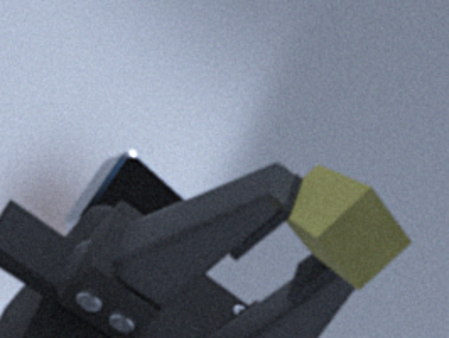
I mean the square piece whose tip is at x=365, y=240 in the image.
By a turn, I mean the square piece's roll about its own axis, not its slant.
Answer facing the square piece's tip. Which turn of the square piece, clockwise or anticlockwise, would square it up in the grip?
Anticlockwise
